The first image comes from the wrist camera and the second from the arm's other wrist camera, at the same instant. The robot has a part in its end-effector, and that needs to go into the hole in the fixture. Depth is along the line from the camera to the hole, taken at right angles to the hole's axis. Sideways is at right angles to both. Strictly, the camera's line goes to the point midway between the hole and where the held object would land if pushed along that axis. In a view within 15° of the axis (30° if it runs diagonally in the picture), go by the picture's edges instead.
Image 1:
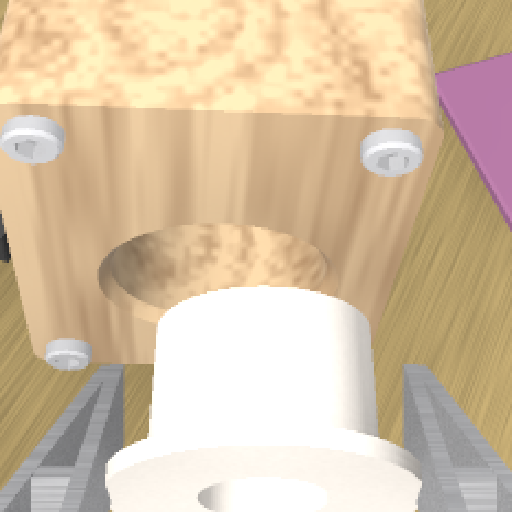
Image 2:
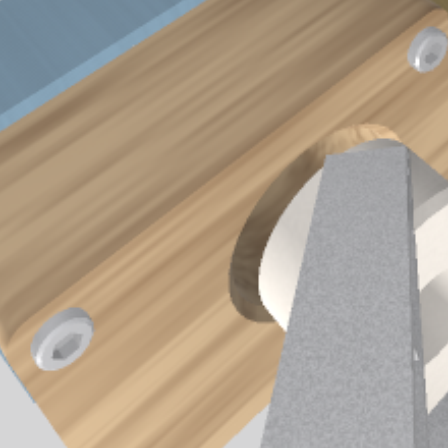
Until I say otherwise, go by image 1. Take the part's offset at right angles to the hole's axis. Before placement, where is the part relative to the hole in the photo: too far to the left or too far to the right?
It's too far to the right.

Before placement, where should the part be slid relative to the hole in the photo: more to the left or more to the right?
It should be slid more to the left.
